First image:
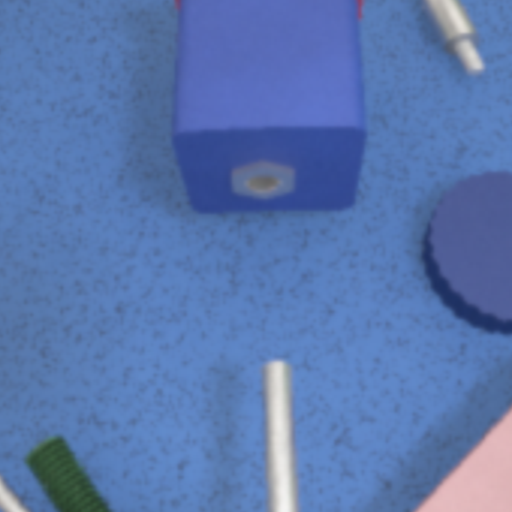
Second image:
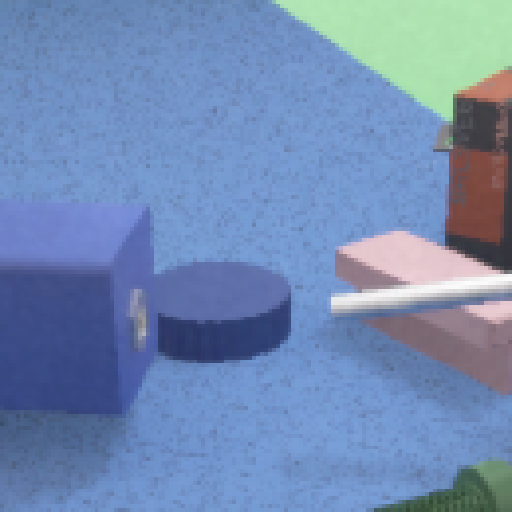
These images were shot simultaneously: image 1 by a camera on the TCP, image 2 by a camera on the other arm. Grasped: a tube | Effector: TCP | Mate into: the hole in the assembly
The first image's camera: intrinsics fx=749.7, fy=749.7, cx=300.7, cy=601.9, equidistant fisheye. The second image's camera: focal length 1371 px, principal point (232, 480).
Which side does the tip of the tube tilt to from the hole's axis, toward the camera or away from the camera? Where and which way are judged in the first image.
away

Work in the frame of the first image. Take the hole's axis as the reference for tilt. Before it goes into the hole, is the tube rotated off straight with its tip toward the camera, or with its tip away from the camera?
It's rotated with its tip away from the camera.

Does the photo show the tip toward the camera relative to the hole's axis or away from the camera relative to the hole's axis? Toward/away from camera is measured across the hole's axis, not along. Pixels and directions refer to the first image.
toward

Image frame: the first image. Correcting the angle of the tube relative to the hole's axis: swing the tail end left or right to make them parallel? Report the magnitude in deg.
left, 1°

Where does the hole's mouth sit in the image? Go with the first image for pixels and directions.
(263, 183)

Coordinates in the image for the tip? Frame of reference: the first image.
(276, 368)

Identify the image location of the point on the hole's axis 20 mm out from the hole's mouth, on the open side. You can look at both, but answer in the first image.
(264, 263)

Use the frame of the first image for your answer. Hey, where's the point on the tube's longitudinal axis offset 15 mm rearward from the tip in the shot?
(279, 436)

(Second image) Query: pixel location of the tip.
(332, 309)

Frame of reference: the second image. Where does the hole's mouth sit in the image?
(141, 320)

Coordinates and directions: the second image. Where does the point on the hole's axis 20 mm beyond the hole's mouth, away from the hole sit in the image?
(225, 324)

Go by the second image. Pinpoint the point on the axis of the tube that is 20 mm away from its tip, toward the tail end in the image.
(419, 298)

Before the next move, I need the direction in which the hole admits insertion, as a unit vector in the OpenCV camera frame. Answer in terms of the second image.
[-0.99, -0.07, 0.16]

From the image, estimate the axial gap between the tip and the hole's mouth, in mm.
45.0 mm

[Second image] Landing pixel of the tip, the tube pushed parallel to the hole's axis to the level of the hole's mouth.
(143, 300)

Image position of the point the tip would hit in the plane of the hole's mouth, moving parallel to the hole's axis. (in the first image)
(273, 174)
